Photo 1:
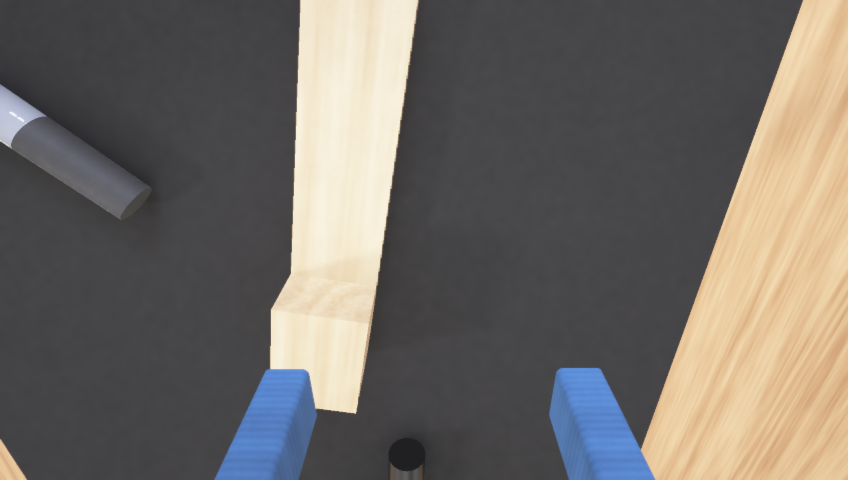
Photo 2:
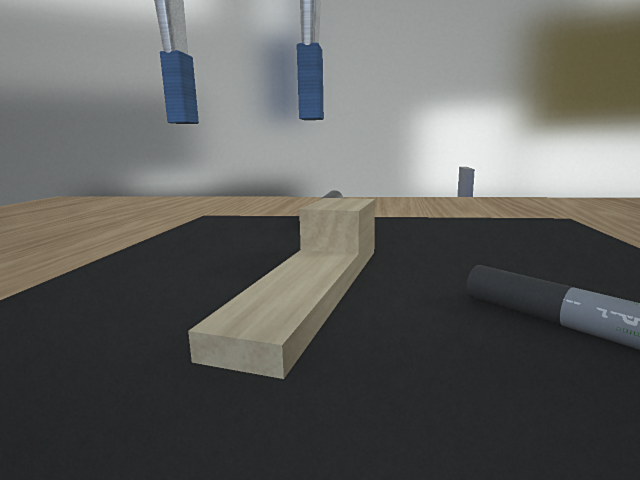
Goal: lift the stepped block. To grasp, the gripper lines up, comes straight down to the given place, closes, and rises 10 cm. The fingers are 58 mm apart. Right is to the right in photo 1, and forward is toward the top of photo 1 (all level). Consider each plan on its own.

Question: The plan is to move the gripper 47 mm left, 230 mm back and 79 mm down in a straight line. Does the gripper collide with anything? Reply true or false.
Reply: true

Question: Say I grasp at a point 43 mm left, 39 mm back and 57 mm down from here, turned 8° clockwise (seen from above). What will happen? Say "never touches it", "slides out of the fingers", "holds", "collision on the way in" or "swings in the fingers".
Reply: holds

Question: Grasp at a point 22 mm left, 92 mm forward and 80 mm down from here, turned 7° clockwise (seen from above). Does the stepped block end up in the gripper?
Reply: Yes

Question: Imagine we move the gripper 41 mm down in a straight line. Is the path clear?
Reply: Yes.

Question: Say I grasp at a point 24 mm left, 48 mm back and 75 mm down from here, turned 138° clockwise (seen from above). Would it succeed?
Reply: No.

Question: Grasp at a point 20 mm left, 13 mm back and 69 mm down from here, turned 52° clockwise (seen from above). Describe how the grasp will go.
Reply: A finger catches its edge, and pushes it aside.

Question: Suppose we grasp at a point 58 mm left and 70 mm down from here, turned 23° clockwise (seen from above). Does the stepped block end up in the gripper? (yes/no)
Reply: no

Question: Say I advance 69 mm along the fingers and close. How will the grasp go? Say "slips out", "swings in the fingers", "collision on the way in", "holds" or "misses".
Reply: misses

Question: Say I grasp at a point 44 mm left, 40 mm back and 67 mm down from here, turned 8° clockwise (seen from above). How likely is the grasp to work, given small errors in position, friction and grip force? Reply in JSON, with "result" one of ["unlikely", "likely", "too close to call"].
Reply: {"result": "likely"}

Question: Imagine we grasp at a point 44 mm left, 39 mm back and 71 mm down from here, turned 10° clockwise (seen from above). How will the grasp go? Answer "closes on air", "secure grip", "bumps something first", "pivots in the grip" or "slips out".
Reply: secure grip
